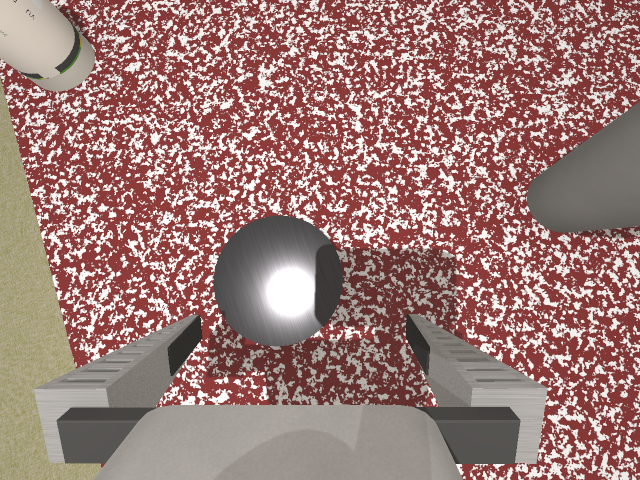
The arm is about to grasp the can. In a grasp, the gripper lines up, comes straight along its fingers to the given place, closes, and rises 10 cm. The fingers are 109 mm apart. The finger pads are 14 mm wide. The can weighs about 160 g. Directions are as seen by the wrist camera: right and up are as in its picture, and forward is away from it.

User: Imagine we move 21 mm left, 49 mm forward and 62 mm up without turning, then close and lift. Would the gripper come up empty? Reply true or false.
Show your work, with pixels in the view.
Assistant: Open fingertips: (199, 217) and (354, 216)
Their height above the table: 29 mm
Way in: clear.
The fingers overlap it by 9 mm from their tips.
They meet a corner or a slope.
That's too steep for friction to hold.
Answer: true
